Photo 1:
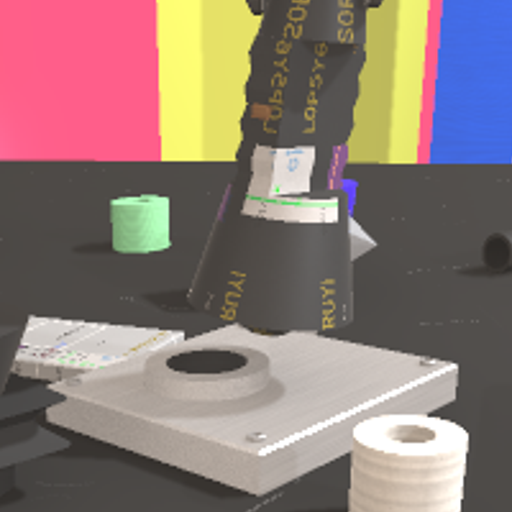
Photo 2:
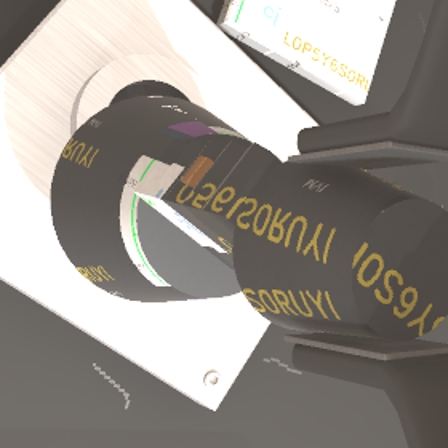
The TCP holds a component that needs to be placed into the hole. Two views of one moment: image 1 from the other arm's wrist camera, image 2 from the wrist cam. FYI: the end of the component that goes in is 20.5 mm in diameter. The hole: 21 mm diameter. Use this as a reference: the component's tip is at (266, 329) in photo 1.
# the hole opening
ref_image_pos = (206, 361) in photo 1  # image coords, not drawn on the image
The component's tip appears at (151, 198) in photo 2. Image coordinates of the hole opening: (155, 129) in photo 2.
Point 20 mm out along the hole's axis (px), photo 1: (205, 283)
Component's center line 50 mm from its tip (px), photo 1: (300, 111)
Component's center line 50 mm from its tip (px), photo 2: (264, 229)
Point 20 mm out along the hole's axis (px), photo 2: (191, 117)
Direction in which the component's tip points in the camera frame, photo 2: [-0.59, -0.15, 0.80]
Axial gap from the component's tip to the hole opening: 9.5 mm
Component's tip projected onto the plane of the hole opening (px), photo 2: (135, 200)
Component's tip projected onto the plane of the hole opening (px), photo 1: (265, 367)

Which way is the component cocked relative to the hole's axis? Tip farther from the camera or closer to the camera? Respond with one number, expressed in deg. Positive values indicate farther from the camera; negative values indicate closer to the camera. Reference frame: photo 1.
1

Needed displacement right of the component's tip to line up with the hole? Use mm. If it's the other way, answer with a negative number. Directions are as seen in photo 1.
-14.8

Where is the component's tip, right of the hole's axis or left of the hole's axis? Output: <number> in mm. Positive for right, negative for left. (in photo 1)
14.8

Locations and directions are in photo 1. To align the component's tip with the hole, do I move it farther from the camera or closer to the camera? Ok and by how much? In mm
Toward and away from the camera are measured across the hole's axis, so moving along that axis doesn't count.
Farther, 5.4 mm

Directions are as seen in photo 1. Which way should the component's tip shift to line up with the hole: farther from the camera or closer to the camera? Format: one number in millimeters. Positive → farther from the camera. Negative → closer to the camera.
5.4

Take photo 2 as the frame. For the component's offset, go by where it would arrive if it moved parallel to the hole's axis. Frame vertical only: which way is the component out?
Toward the bottom
